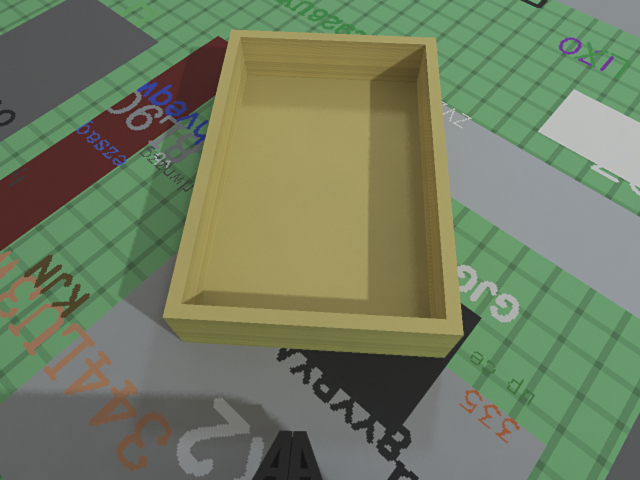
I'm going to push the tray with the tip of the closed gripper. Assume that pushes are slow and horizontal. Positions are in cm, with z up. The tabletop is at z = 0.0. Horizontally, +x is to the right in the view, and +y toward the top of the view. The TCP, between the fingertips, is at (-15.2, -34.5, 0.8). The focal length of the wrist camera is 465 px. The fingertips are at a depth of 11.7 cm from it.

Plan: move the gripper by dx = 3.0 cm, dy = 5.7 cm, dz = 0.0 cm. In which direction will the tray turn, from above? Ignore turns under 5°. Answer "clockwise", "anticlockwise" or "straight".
anticlockwise
